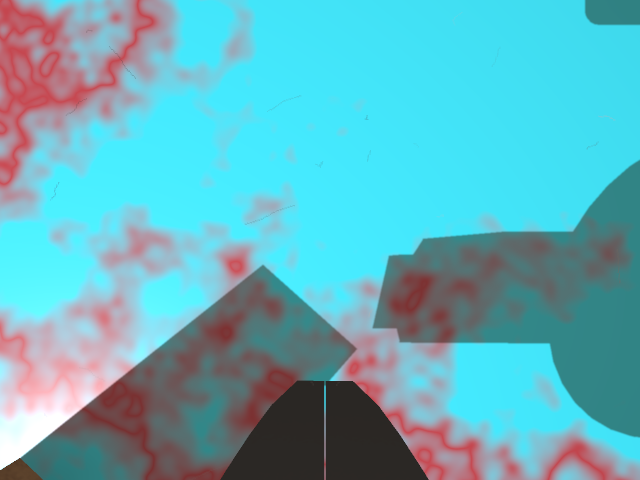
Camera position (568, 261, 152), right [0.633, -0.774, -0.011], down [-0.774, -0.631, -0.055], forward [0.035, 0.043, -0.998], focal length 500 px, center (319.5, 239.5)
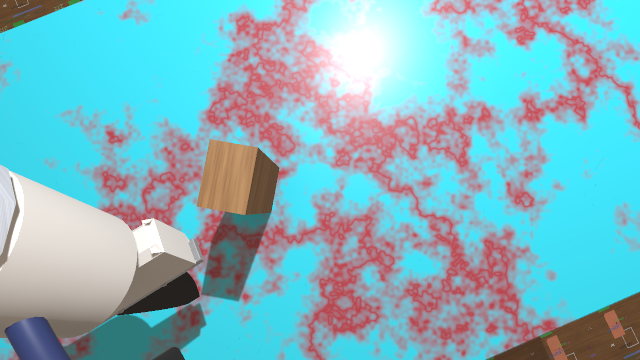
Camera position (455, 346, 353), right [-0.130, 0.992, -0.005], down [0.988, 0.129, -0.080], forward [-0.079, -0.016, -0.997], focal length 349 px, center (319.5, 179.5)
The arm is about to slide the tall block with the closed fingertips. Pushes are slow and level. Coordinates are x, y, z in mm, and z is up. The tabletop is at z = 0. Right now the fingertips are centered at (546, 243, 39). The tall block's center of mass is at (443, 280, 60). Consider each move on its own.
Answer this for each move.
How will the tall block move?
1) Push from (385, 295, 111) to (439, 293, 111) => It starts to tip over.
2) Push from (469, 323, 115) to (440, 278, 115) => It starts to tip over.
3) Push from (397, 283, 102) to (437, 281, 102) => It starts to tip over.
